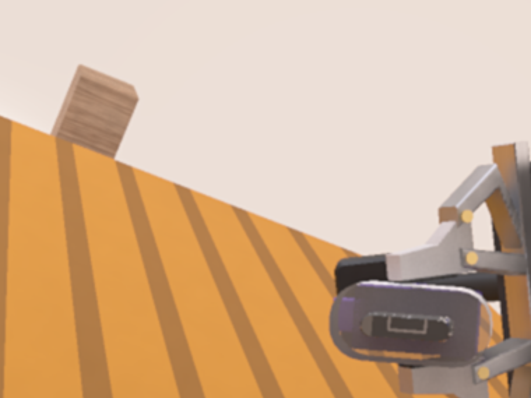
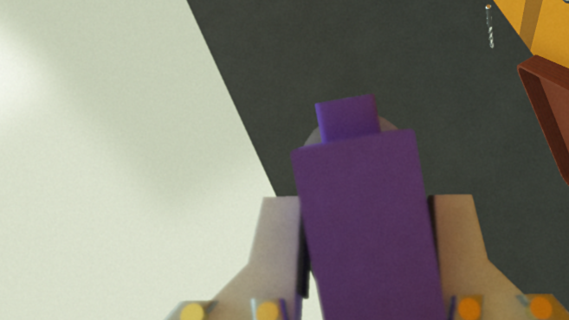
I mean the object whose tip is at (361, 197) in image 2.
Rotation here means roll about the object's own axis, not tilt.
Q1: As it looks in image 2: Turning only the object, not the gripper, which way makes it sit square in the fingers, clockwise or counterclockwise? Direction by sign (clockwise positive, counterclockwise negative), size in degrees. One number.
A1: 10

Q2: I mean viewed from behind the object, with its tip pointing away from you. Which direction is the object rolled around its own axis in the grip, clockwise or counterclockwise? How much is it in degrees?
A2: 10 degrees counterclockwise

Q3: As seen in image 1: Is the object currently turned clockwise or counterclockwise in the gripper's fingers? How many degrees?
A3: 10 degrees clockwise

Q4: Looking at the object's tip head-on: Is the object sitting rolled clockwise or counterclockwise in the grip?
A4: Clockwise
